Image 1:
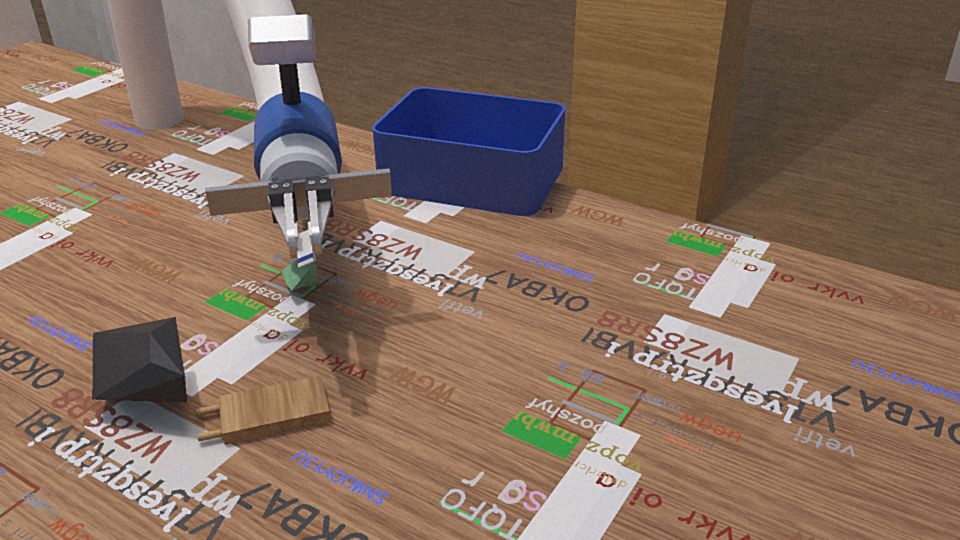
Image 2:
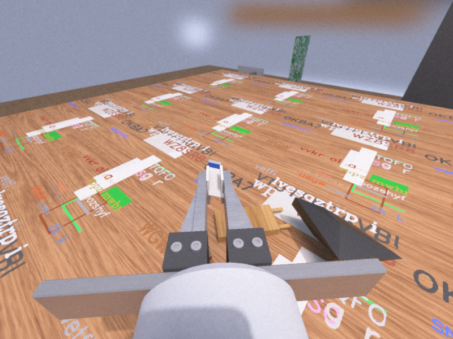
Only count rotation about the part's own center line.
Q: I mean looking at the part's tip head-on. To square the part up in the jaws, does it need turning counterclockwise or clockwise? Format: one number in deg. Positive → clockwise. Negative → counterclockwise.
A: 18
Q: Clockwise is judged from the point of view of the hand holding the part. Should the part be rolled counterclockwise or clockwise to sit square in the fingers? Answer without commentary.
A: Counterclockwise
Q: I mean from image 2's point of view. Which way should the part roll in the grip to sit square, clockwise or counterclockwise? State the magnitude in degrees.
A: Counterclockwise, 18°
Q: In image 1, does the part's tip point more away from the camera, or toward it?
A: Toward
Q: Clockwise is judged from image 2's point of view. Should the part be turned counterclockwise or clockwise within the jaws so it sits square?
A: Counterclockwise
